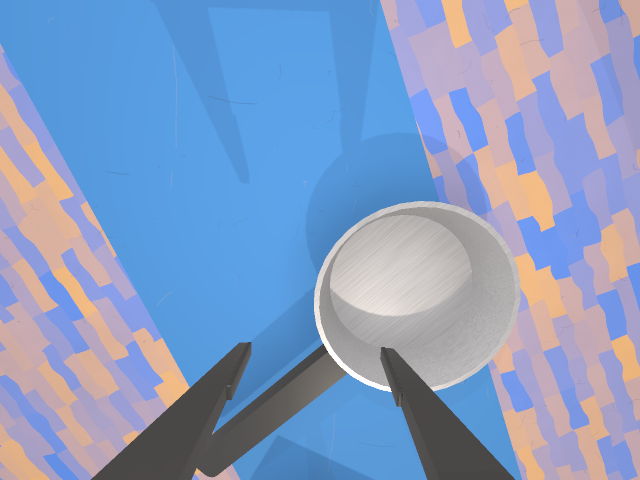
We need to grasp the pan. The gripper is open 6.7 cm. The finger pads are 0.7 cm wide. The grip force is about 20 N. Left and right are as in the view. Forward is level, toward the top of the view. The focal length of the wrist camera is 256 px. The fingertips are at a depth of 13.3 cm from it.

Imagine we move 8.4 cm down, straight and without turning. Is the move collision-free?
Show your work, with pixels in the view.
Path of the gripper's tip: (316, 350) to (318, 289)
Height above the table: 7.3 cm to -1.1 cm
After 7.0 cm, a finger hits the pan at (362, 301).
Answer: No

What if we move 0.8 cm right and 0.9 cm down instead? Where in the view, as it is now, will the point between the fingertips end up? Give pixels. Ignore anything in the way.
(330, 340)

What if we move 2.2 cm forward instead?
(316, 310)

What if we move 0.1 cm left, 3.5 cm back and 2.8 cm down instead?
(315, 372)

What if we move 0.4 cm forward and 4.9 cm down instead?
(317, 303)

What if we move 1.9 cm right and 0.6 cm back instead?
(352, 360)

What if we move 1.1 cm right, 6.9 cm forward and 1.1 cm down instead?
(337, 216)

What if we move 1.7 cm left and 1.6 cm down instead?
(287, 333)
